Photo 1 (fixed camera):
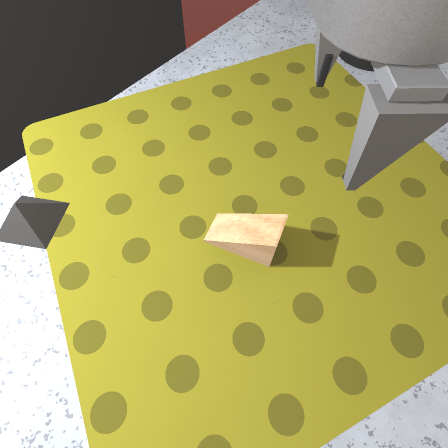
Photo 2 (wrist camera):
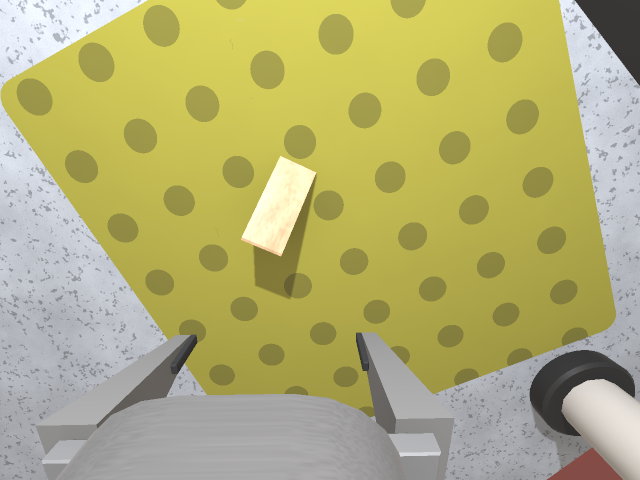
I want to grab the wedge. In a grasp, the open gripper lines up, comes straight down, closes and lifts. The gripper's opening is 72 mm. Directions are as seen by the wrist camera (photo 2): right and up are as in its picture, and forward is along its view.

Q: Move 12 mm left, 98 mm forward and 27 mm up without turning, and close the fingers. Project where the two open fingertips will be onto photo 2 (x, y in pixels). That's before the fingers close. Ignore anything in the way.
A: [235, 262] and [325, 261]

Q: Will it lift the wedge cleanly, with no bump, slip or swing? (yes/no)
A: no

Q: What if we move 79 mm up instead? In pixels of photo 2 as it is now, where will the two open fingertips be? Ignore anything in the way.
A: [197, 163] and [355, 163]

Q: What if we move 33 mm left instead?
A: [124, 338] and [283, 336]

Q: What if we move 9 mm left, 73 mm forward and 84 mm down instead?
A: [229, 421] and [330, 419]

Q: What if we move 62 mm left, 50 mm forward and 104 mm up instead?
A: [132, 145] and [247, 144]

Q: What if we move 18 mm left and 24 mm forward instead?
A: [183, 322] and [317, 321]

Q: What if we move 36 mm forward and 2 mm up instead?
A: [224, 313] and [347, 312]

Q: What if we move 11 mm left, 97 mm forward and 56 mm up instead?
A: [236, 225] and [327, 225]

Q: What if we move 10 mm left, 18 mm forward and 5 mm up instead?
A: [192, 317] and [331, 315]
